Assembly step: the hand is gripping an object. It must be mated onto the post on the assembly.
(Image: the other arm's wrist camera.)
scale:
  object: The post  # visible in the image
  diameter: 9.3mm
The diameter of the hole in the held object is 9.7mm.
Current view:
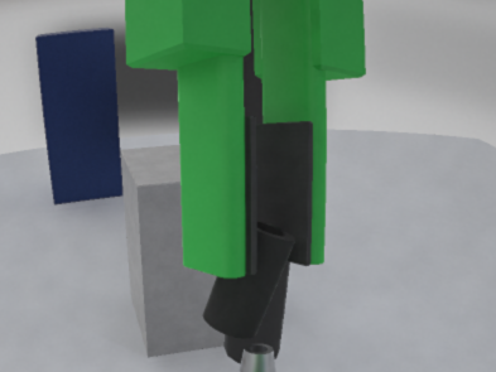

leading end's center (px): [229, 324]
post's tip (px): [258, 348]
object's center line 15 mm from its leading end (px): [249, 273]
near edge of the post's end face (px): [258, 354]
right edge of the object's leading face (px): [256, 333]
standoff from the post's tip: 2.5 mm
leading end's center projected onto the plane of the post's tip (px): [229, 333]
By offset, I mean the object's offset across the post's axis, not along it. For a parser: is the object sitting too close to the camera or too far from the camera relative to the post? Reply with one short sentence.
It is too far from the camera.
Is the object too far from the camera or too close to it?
Too far from the camera, by 10.0 mm.
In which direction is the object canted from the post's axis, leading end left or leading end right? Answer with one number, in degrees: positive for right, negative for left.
-19
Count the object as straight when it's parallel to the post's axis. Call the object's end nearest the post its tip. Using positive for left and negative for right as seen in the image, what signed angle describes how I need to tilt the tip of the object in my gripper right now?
-19°
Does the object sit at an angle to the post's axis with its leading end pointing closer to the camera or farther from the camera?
farther
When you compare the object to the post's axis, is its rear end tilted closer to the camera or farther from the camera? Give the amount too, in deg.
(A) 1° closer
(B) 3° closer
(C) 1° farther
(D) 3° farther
B
